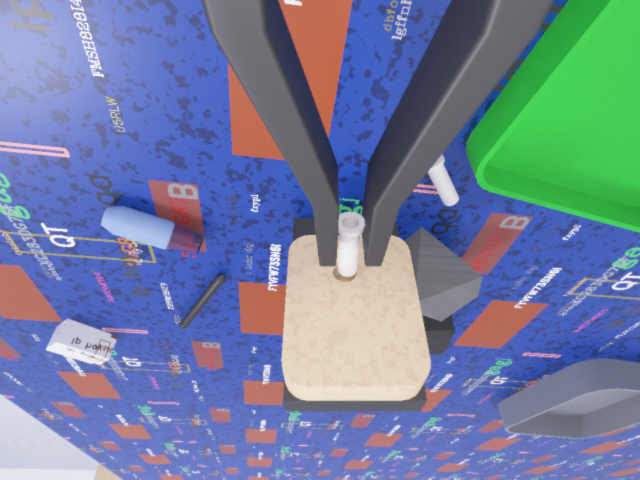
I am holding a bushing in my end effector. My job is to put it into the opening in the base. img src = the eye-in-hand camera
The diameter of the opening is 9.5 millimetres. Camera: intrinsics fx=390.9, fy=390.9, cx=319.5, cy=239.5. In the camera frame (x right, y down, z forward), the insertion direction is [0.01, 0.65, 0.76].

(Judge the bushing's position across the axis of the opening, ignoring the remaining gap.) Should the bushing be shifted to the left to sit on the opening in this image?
Yes
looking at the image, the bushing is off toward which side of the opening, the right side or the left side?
the right side
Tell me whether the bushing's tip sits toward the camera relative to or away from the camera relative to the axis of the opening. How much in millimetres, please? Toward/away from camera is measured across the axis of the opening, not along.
Toward, 2.6 mm
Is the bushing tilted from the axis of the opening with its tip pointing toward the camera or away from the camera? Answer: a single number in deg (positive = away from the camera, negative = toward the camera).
+1
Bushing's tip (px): (347, 268)
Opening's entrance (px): (344, 272)
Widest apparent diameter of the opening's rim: 24 px
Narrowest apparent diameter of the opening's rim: 19 px
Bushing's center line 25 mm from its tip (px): (350, 225)
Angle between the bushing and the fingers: 1°
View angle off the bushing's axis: 36°
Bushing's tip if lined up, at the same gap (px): (345, 263)
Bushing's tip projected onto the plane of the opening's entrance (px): (346, 277)
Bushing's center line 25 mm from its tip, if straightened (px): (350, 225)
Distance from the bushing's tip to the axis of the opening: 2.7 mm
